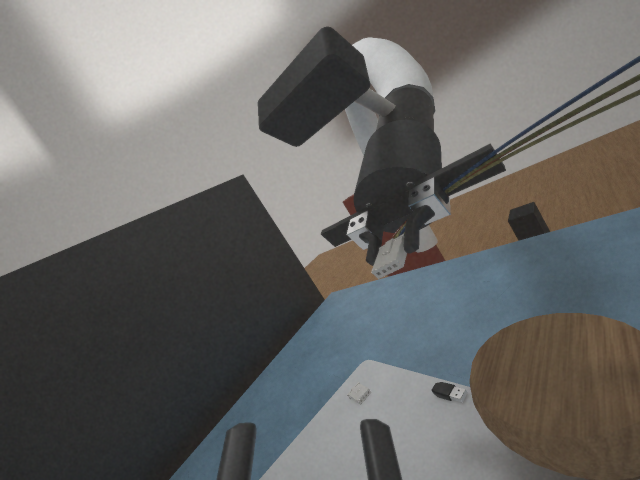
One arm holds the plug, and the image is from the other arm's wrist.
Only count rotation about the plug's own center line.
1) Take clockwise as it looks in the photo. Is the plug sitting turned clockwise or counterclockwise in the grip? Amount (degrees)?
Counterclockwise, 8.4°

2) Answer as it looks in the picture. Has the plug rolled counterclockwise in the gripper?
Yes

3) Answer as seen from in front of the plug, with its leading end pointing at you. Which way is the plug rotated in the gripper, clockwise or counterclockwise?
Counterclockwise

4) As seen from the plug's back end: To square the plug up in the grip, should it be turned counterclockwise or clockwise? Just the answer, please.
Counterclockwise
